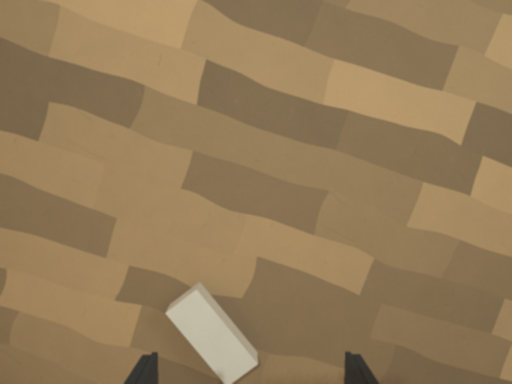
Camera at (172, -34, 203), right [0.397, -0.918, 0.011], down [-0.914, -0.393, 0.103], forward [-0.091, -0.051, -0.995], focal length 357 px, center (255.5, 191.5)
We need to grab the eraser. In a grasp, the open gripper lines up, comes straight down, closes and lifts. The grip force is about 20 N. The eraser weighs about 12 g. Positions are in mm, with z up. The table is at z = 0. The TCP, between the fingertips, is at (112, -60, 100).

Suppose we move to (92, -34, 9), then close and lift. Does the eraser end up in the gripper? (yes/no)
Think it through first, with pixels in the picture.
Open fingertips: (144, 287) and (245, 287)
Their height above the table: 9 mm
Way in: clear.
The fingers overlap it by 4 mm from their tips.
They meet a corner or a slope.
That's too steep for friction to hold.
Answer: no

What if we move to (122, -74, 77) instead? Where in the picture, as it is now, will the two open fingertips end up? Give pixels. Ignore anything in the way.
(219, 323) and (373, 322)

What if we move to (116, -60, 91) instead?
(170, 343) and (342, 343)

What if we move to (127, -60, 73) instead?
(191, 293) and (342, 293)

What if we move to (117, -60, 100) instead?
(164, 356) and (350, 356)

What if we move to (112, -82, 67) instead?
(230, 340) and (371, 340)
